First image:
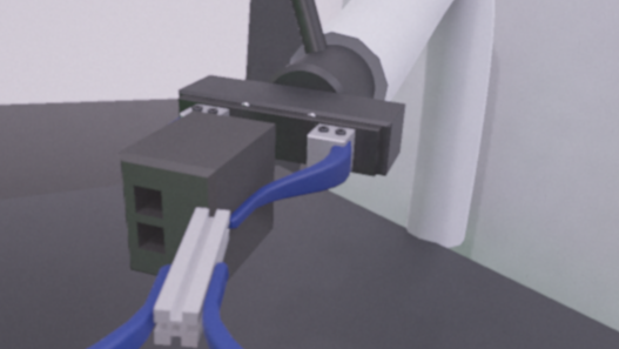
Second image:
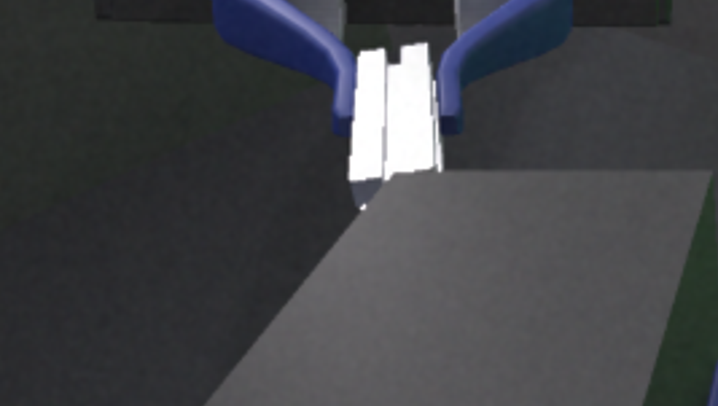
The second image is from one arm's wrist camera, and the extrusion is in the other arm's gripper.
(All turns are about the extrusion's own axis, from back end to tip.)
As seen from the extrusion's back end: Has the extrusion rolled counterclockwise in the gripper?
no
